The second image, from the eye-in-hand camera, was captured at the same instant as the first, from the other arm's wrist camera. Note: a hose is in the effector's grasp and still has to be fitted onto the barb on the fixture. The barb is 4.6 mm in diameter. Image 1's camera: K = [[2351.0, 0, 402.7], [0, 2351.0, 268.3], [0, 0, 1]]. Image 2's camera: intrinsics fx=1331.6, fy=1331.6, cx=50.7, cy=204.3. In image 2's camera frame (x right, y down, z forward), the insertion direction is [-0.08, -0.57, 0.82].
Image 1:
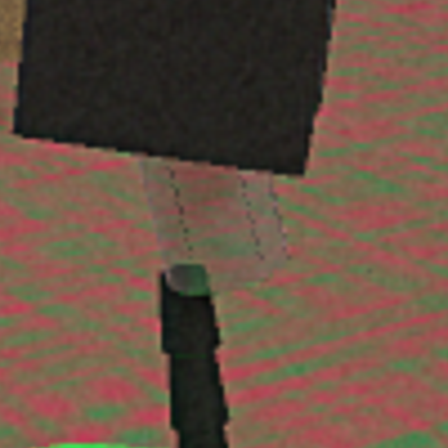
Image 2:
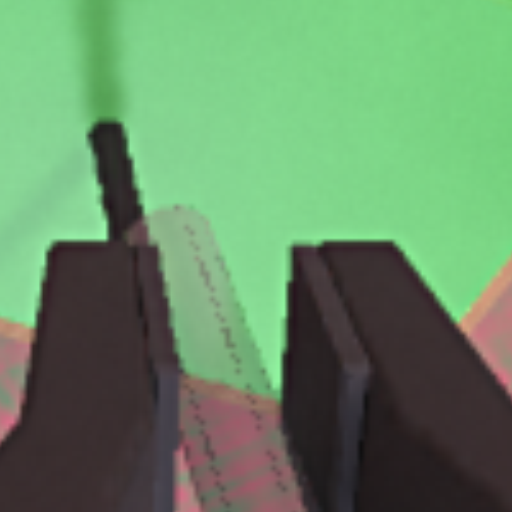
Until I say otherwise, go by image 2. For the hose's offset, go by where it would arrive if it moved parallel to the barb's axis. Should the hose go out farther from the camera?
Yes
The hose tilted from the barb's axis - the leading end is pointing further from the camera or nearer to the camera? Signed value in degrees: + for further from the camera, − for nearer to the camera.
-7
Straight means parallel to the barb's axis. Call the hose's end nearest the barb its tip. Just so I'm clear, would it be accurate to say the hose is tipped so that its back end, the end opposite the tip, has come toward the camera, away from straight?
No
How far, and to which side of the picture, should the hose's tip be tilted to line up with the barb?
3° to the right
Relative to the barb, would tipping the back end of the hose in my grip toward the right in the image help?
No
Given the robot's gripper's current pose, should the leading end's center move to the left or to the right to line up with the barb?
Left
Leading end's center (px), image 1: (229, 270)
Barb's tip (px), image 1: (182, 271)
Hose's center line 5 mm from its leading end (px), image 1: (214, 208)
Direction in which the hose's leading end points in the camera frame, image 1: [0.19, 0.91, 0.38]
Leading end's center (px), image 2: (166, 238)
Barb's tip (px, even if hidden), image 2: (135, 264)
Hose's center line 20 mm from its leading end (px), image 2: (217, 389)
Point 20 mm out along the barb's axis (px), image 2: (164, 400)
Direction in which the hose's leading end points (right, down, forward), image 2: [-0.16, -0.65, 0.74]
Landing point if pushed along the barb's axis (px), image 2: (165, 233)
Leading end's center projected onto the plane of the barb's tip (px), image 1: (230, 280)
